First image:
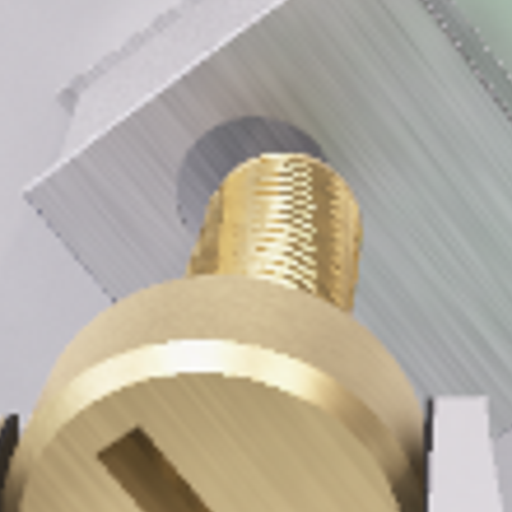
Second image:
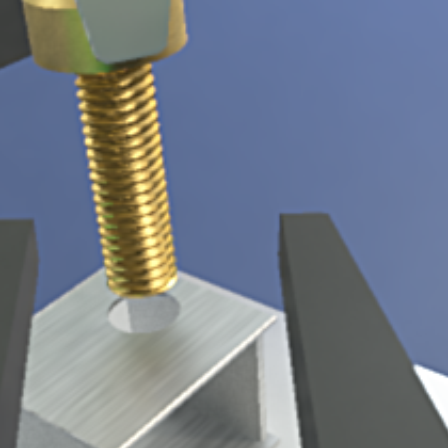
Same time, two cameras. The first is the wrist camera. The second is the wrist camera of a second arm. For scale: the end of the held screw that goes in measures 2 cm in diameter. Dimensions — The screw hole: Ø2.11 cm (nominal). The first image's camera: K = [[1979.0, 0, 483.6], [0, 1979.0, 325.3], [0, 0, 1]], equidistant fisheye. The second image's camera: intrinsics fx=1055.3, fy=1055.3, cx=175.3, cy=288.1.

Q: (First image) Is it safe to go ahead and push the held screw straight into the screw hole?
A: Not yet. Tilt the held screw's tail end 5° right, pivoting on its leading end. Move the held screw 3.8 mm left. Then slide it straight in.
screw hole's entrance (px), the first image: [255, 193]
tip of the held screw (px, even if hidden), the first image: [285, 224]
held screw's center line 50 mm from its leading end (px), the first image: [246, 389]
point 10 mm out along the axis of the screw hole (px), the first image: [255, 218]
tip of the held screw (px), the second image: [142, 281]
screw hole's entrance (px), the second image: [143, 310]
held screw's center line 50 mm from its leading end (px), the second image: [118, 111]
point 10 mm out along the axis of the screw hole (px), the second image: [140, 282]
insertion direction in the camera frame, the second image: [0.08, 0.82, 0.57]
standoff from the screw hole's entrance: 12.6 mm
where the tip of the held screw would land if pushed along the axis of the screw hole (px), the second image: [147, 318]
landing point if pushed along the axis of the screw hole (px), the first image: [284, 192]
